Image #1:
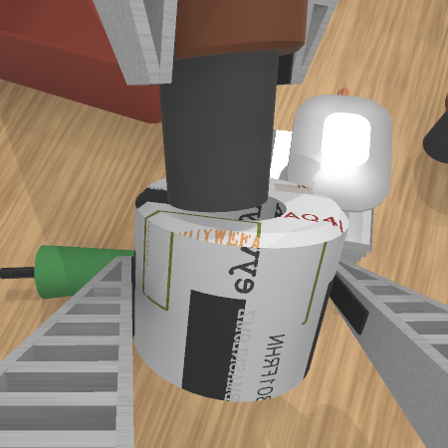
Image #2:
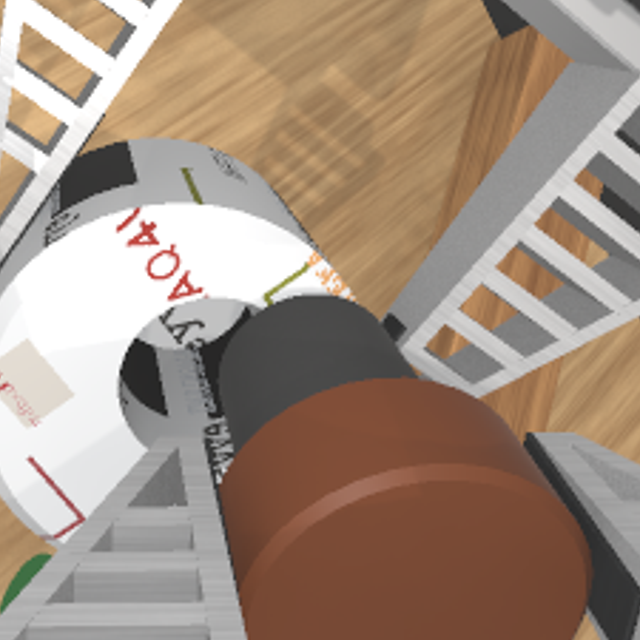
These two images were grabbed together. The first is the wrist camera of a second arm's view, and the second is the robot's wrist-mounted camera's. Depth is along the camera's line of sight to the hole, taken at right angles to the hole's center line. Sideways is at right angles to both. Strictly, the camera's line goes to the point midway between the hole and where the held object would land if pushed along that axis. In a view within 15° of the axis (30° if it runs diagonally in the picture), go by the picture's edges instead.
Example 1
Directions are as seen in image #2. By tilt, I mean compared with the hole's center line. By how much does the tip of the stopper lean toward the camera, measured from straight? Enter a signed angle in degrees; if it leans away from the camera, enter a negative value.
7°
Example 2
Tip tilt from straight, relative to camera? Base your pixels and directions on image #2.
7° toward the camera.
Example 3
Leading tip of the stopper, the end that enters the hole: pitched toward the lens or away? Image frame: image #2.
Toward the lens
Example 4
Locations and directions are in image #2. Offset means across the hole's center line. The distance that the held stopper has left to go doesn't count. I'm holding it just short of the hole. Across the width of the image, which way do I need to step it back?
To the left.
